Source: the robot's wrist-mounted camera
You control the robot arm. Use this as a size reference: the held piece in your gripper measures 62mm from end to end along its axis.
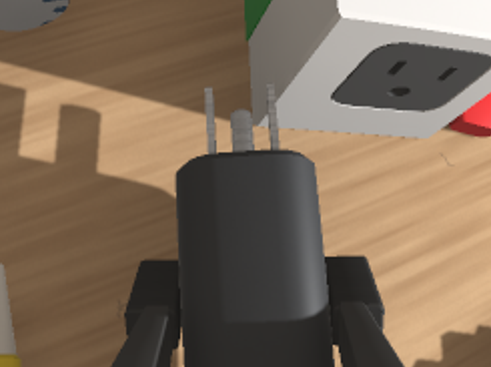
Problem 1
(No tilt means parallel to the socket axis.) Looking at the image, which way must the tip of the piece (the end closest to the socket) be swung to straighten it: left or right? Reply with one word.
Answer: right
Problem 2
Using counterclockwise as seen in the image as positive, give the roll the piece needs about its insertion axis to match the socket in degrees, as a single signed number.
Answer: -17
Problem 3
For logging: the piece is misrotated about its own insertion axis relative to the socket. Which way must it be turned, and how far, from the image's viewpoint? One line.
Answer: clockwise 17 degrees
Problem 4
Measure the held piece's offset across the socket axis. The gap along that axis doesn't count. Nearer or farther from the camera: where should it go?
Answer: farther
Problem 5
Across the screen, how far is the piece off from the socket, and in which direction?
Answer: 37.9 mm to the left
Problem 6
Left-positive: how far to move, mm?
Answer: -37.9 mm
